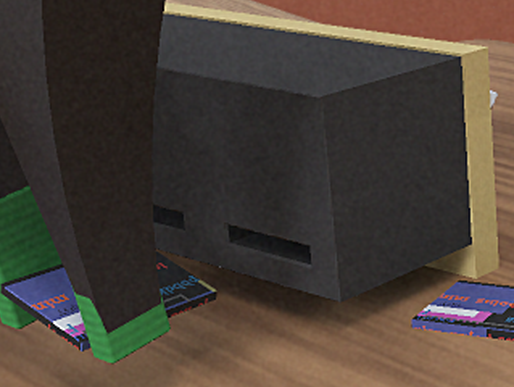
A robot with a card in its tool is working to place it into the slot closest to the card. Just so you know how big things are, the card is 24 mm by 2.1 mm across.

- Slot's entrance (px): [266, 245]
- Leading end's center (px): [177, 268]
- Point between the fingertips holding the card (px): [85, 327]
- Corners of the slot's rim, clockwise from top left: [225, 225], [308, 247], [309, 265], [227, 243]
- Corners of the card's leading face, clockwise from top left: [138, 238], [217, 290], [216, 299], [138, 247]
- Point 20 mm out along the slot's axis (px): [192, 273]
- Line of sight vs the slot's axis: 52.9°
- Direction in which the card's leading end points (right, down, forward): [0.55, -0.27, 0.79]
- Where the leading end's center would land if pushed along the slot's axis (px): [261, 236]
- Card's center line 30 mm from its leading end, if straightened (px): [47, 316]
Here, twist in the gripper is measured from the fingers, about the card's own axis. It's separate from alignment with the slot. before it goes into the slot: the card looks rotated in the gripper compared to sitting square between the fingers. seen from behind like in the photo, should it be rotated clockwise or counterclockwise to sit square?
counterclockwise
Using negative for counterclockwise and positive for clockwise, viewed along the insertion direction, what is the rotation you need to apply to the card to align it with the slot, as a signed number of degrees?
-16.4°
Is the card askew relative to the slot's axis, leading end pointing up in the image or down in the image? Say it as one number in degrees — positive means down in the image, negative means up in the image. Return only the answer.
0.6
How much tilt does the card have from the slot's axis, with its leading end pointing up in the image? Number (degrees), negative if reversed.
-0.6
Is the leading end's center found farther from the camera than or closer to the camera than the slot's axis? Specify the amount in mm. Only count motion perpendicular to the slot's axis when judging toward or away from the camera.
Farther, 0.5 mm
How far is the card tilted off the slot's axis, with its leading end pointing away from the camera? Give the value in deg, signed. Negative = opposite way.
2.1
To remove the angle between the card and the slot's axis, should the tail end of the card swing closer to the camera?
No
